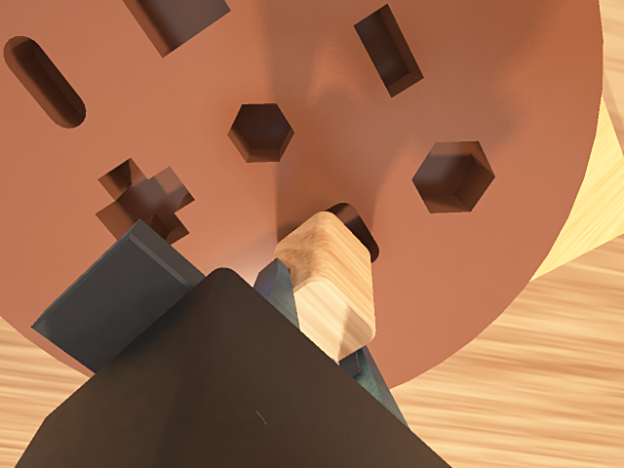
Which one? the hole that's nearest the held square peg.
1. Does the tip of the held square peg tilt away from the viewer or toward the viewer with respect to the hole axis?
toward
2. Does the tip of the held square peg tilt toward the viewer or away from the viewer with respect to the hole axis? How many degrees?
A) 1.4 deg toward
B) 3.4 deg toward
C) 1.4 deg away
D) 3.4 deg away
B
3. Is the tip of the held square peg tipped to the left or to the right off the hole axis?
right
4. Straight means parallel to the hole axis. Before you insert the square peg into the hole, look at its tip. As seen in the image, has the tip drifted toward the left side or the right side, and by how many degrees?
The right side, 7.1 degrees
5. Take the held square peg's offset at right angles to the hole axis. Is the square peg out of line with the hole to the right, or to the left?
left
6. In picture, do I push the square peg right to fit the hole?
Yes
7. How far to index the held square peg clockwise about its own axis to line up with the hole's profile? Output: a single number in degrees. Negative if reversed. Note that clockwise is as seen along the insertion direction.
10.6
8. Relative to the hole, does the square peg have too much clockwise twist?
No.
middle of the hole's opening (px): (334, 245)
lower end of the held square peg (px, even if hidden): (322, 253)
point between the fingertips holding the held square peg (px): (312, 305)
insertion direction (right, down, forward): [-0.04, -0.39, 0.92]
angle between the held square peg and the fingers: 7.9 deg
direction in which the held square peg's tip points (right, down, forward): [0.07, -0.46, 0.88]
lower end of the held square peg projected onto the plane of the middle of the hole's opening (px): (321, 247)
